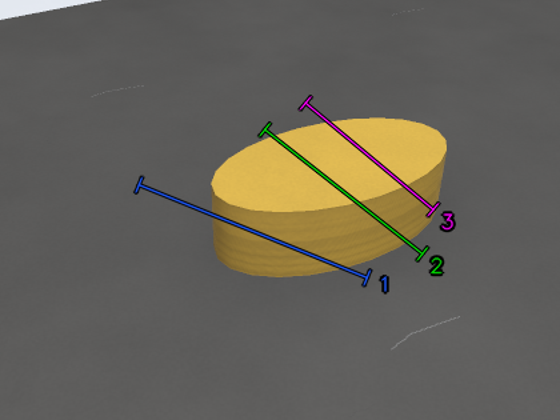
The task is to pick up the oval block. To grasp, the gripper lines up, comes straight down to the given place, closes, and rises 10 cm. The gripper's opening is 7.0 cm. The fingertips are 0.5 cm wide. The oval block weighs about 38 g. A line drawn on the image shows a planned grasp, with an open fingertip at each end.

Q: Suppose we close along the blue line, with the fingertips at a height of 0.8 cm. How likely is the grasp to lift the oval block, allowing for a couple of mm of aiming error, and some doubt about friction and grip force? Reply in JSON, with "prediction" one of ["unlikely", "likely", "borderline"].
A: {"prediction": "unlikely"}
